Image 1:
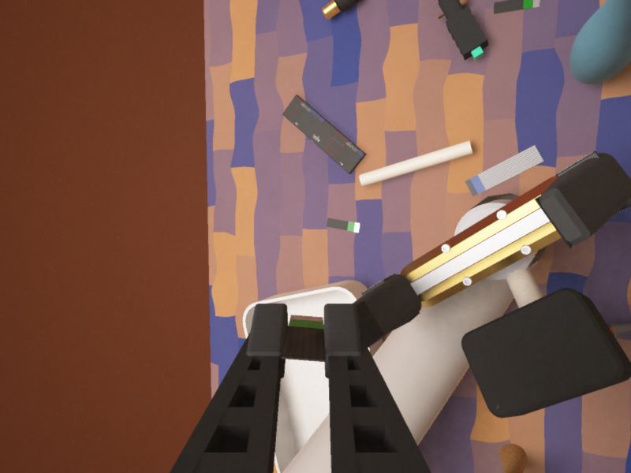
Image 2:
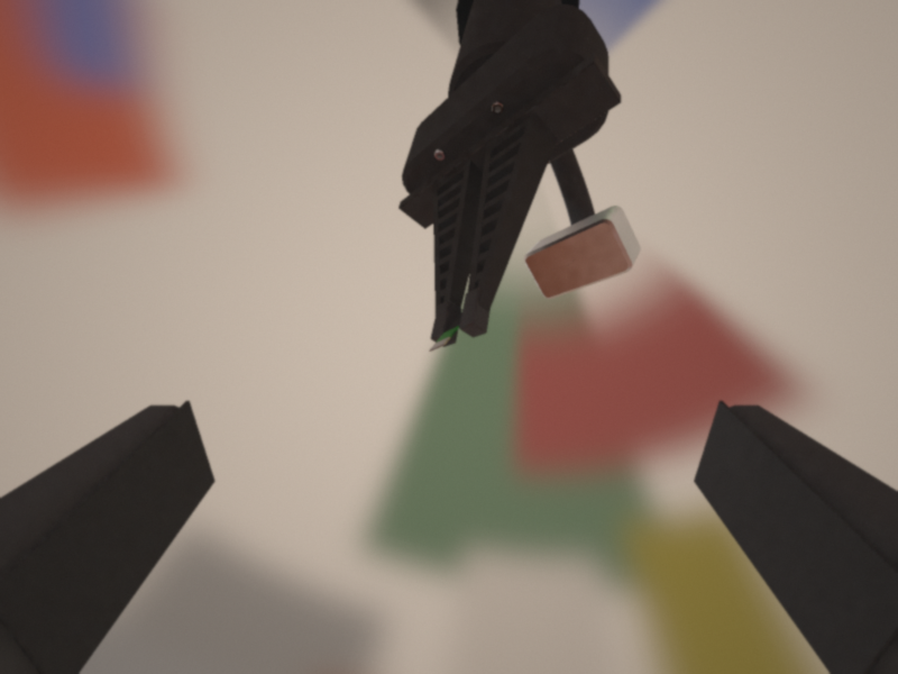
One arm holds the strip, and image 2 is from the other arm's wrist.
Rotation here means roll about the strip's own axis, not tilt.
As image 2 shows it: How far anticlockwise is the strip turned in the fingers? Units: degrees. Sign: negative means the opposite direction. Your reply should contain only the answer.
5
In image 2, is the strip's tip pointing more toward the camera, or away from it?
Toward
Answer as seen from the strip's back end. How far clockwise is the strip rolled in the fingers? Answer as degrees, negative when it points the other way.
5
